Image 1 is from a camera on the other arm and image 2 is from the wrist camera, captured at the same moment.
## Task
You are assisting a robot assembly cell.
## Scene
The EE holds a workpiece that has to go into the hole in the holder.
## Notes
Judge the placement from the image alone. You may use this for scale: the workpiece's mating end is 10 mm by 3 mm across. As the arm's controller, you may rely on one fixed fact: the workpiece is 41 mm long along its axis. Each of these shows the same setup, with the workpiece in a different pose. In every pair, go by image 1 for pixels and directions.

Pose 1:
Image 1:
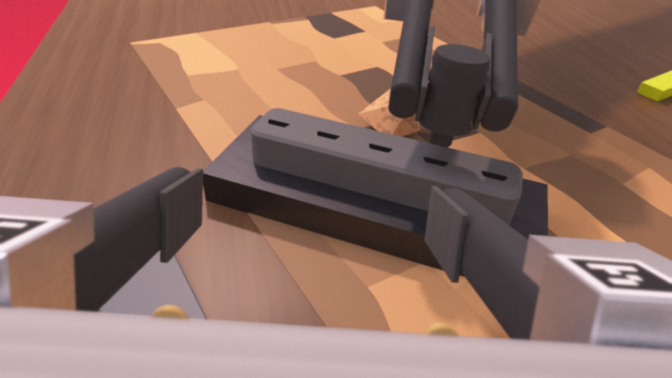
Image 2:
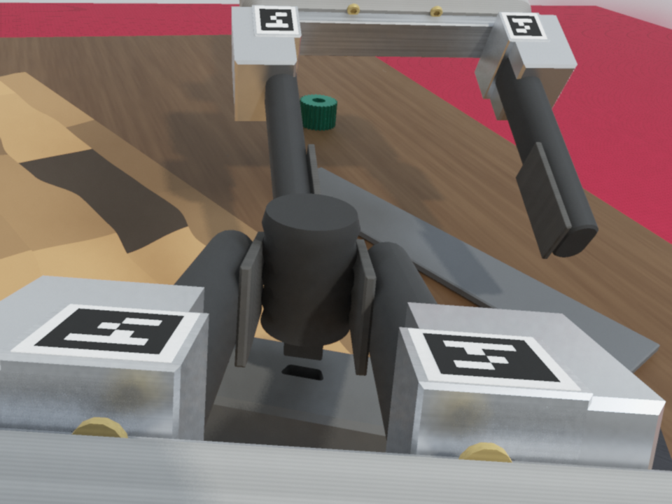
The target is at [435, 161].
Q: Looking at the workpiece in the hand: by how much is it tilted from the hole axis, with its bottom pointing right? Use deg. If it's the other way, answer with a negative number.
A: -1

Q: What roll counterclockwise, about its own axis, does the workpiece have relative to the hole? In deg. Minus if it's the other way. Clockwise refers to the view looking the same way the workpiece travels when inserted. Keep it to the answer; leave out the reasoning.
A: 2

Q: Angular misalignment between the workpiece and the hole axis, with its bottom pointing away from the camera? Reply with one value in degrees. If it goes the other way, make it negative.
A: 0

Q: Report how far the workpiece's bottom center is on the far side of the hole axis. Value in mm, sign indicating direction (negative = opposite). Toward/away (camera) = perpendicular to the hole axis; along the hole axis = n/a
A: 2.4
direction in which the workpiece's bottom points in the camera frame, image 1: [-0.07, 0.77, 0.63]

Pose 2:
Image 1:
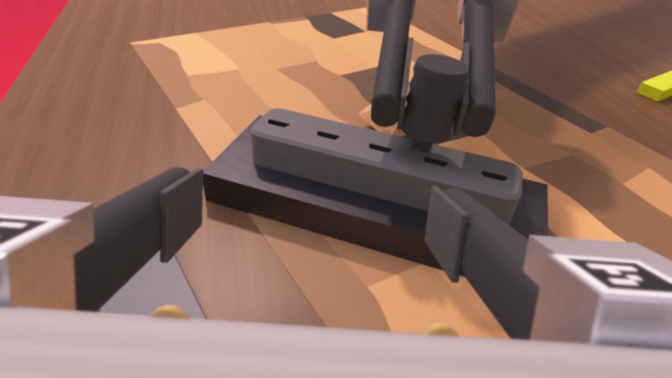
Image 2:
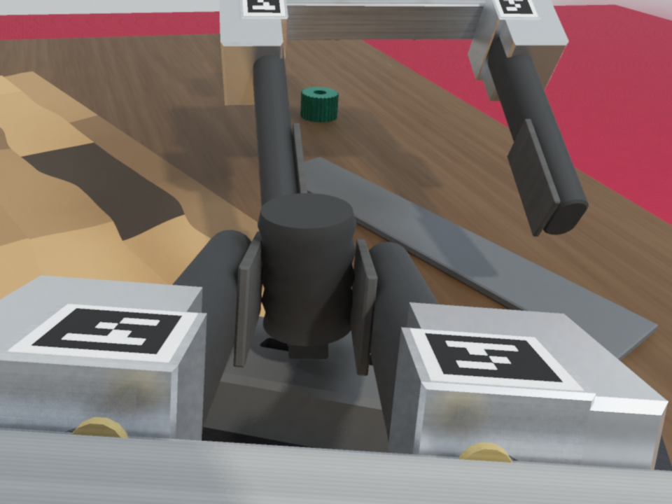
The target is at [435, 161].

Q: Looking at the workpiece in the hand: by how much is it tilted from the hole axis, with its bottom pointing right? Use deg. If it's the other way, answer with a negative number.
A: -3

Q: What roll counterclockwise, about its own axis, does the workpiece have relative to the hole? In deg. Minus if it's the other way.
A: 10

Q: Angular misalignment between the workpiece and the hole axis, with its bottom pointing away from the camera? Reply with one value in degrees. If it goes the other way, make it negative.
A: 0

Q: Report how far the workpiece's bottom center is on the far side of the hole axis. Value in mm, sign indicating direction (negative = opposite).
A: 4.9
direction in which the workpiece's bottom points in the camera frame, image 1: [-0.10, 0.76, 0.64]

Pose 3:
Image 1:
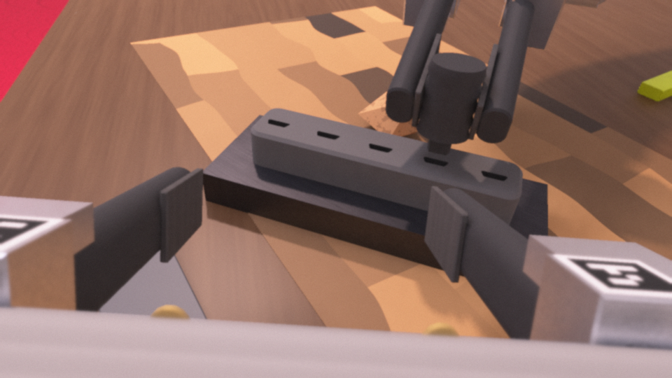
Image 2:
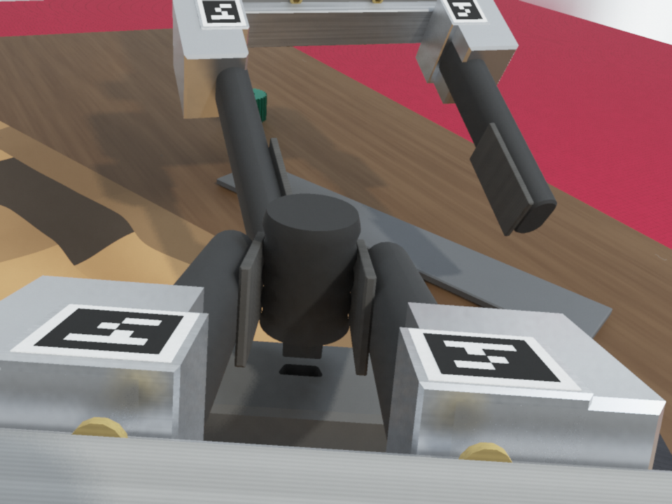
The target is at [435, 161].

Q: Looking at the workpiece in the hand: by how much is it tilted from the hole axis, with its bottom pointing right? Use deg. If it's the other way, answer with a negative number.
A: 0

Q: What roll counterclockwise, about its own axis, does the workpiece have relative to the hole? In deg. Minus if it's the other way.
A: 0

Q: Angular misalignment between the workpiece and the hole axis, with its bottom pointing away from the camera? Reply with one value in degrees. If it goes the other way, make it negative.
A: 0

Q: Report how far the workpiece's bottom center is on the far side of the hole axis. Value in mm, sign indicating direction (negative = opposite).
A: 0.0
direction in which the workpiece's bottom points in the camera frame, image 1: [-0.06, 0.78, 0.63]

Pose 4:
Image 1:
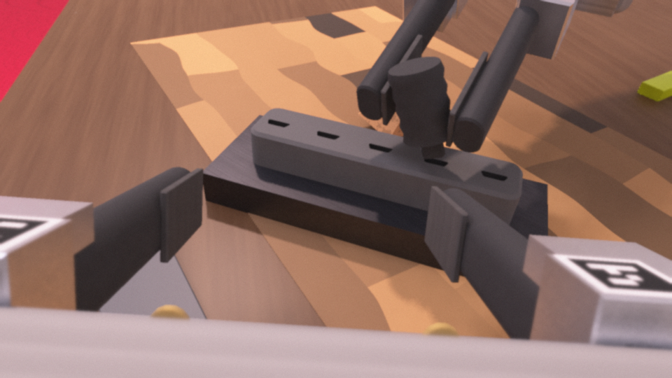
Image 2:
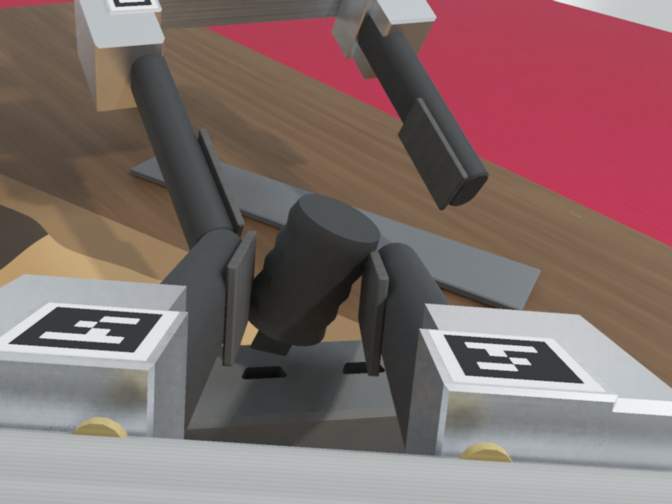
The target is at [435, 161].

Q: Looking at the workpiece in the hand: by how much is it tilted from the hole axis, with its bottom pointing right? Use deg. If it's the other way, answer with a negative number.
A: 21

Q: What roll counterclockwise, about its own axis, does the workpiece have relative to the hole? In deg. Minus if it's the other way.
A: 2

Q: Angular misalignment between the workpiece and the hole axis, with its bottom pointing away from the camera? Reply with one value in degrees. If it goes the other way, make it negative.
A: -1

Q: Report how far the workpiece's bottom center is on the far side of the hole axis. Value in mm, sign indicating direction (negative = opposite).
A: -3.6
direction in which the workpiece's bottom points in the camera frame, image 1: [0.29, 0.82, 0.50]
